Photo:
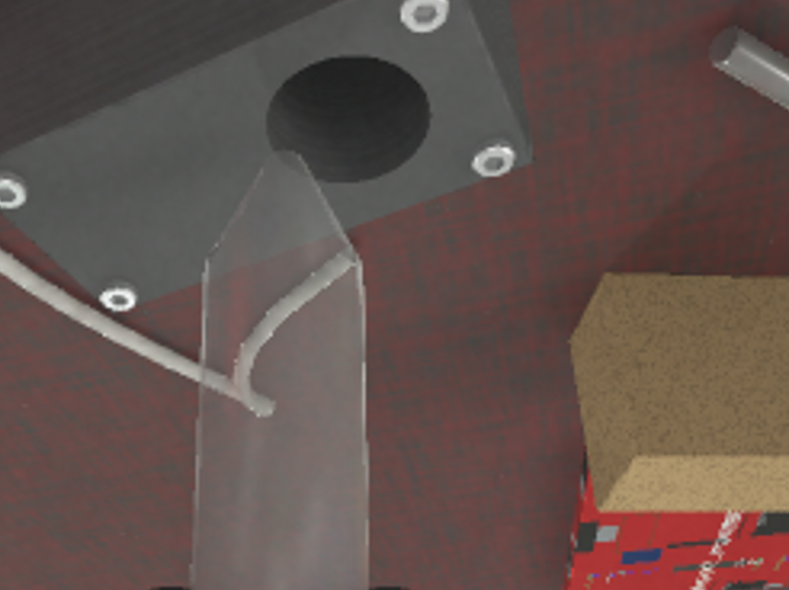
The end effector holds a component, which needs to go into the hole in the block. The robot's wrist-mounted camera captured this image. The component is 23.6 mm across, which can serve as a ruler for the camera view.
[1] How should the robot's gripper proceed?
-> Tilt the component's back end 2° to the right, pivoting on its leading end. Move the component 10.2 mm to the right. Then push it straight in.
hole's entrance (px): [348, 123]
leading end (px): [285, 163]
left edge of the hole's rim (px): [266, 129]
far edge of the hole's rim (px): [349, 183]
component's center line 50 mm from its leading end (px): [281, 445]
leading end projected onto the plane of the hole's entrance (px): [283, 130]
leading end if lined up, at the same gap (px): [350, 156]
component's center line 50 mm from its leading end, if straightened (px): [296, 441]
